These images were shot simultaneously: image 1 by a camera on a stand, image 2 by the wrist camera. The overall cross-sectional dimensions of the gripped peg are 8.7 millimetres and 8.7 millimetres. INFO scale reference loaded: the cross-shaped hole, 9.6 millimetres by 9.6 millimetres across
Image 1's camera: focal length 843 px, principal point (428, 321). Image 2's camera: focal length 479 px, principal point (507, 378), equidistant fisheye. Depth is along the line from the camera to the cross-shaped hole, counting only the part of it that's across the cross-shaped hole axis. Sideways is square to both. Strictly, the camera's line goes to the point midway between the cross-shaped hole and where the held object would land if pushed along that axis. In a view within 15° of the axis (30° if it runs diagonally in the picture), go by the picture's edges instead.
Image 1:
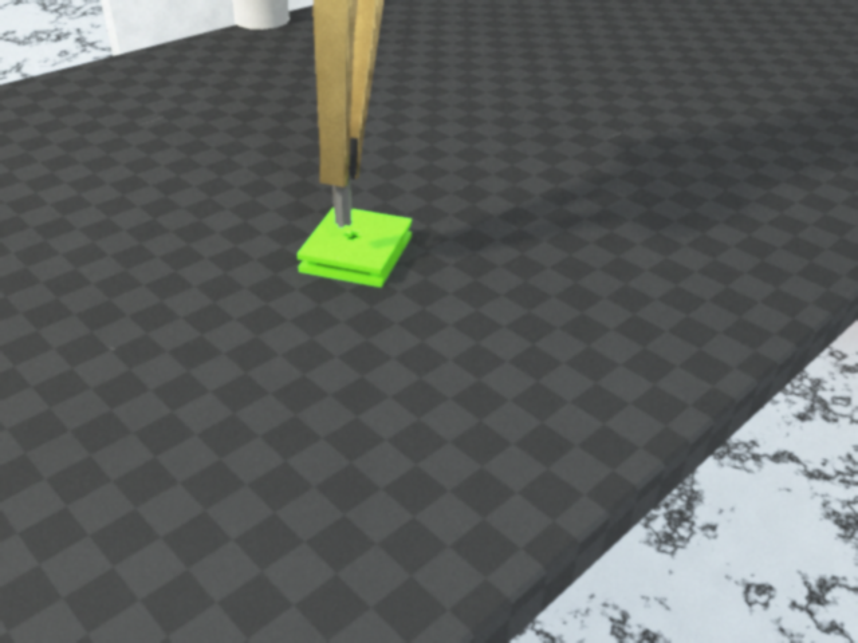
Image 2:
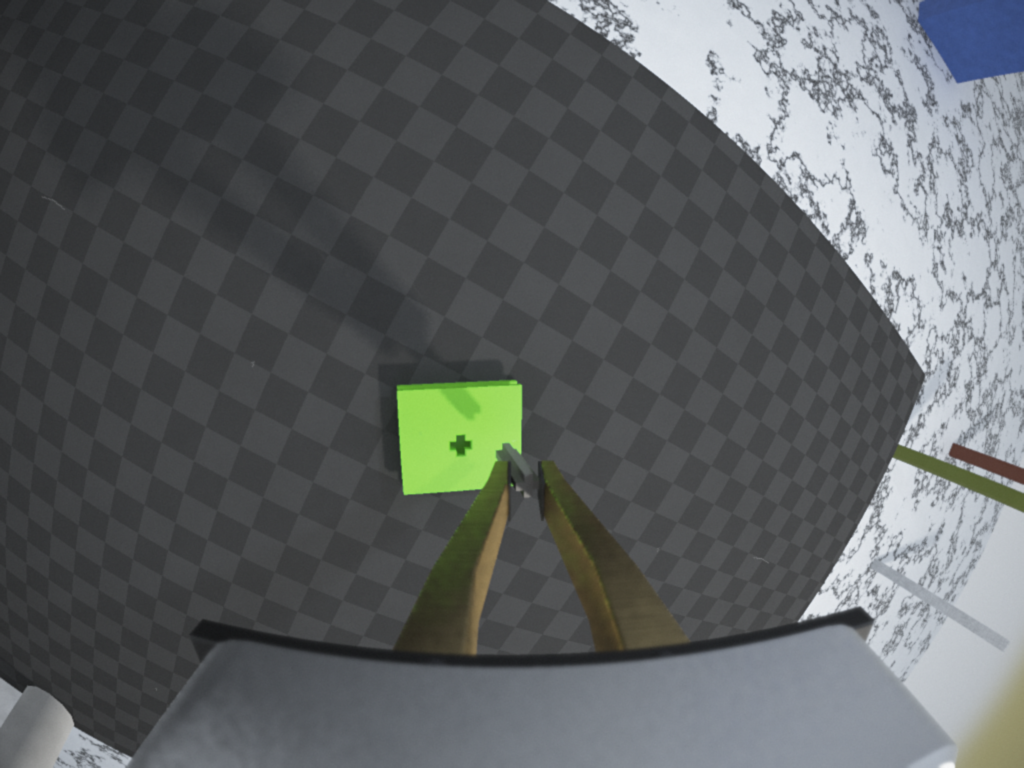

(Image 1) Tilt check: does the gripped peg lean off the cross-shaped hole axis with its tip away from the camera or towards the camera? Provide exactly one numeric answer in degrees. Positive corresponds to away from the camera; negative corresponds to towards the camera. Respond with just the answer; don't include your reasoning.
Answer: 0.0
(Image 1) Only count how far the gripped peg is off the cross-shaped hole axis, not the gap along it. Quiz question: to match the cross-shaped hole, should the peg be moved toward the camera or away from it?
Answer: Away from it
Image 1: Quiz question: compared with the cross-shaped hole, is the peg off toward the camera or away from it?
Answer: Toward it
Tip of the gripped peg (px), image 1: (343, 223)
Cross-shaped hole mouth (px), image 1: (353, 235)
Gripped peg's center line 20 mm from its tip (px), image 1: (341, 189)
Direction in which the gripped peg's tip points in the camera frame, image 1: [-0.02, 0.79, 0.61]
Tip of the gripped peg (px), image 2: (505, 452)
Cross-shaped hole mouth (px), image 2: (460, 445)
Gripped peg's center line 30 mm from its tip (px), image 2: (525, 481)
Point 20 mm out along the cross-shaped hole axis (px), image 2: (467, 462)
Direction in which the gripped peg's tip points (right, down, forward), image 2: [-0.23, -0.19, 0.95]
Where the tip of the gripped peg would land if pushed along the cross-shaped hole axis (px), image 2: (497, 439)
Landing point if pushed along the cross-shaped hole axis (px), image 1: (344, 250)
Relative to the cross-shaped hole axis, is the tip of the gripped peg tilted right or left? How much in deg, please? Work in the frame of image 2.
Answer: 0.0 degrees
